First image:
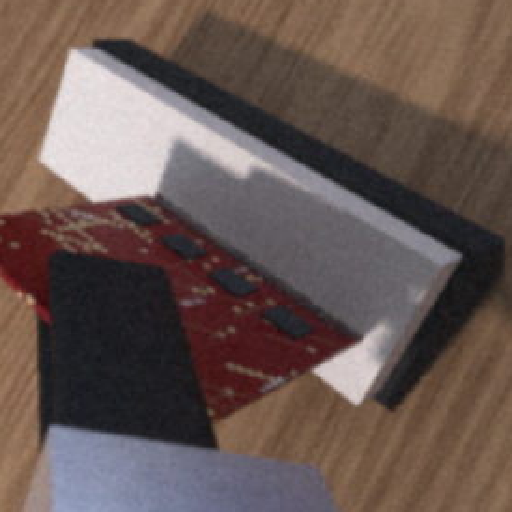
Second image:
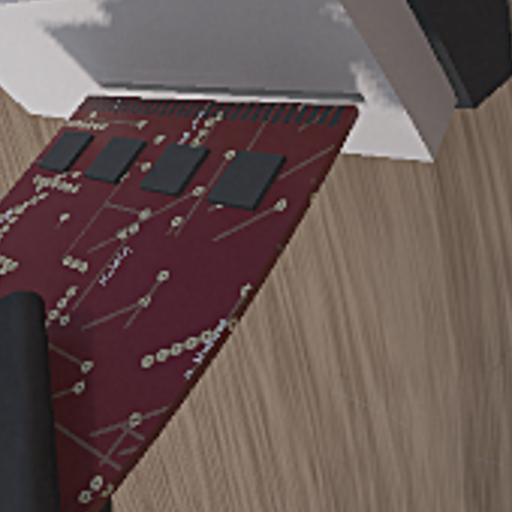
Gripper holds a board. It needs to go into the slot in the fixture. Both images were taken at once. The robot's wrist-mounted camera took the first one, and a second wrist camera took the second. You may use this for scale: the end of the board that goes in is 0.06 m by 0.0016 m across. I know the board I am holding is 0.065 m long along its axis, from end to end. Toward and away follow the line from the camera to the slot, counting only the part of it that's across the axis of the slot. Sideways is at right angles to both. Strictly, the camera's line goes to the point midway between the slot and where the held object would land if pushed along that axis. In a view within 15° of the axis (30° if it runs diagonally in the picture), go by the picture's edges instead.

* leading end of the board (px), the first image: (241, 262)
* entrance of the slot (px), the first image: (245, 260)
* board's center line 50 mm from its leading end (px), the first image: (104, 300)
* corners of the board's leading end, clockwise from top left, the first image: (152, 196), (354, 336), (351, 342), (149, 201)
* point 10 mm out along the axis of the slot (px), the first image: (221, 268)
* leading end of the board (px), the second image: (200, 102)
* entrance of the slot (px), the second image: (206, 92)
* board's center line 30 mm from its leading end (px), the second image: (90, 252)
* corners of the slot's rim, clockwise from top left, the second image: (96, 82), (356, 94), (362, 104), (102, 89)
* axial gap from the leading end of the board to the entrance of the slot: 2.0 mm
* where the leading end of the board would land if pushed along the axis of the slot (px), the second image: (206, 92)
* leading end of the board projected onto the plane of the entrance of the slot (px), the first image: (246, 260)
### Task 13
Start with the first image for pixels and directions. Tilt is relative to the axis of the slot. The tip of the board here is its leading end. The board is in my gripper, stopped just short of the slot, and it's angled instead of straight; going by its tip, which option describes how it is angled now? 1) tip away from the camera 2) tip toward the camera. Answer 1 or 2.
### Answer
1
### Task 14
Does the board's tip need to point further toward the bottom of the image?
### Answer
No
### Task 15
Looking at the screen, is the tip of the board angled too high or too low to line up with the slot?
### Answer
Too low
